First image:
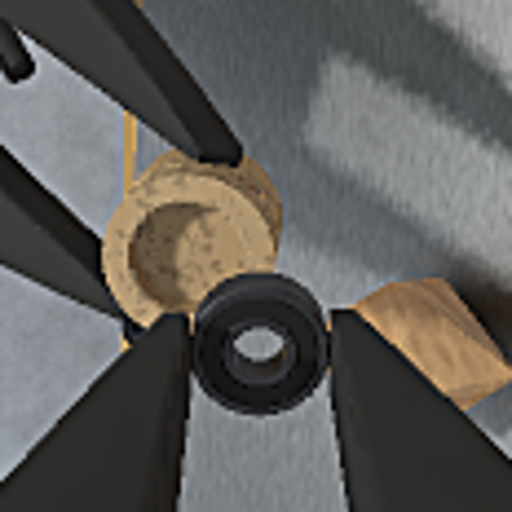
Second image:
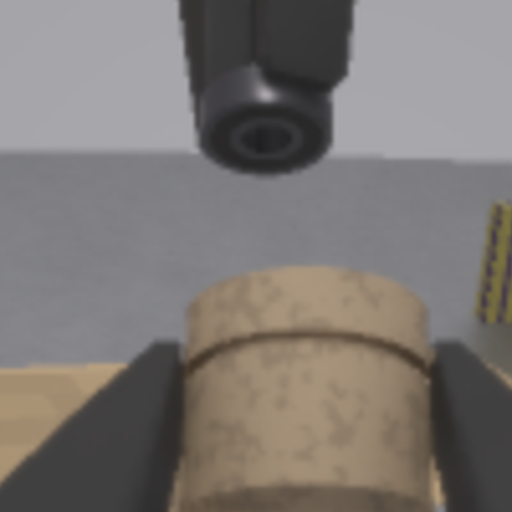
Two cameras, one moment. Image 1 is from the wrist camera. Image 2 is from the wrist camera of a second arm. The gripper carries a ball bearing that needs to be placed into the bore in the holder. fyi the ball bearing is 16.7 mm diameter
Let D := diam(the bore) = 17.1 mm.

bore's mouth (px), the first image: [187, 259]
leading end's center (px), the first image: [259, 335]
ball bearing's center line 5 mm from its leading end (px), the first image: [259, 351]
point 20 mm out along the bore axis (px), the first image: [168, 306]
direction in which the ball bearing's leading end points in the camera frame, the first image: [-0.02, -0.36, 0.93]
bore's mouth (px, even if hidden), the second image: [307, 319]
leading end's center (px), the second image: [266, 139]
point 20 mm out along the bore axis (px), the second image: [307, 157]
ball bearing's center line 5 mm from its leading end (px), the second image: [266, 107]
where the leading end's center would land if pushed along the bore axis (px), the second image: [263, 358]
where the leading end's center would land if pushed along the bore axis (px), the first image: [272, 261]
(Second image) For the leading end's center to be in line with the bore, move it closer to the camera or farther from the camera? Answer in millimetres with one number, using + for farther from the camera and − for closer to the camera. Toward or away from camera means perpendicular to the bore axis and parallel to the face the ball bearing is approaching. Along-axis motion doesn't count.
-11.6
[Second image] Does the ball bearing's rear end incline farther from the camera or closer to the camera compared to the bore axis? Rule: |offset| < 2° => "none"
farther
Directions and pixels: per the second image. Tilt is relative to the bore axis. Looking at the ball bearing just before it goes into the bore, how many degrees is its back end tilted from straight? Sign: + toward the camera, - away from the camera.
-4°
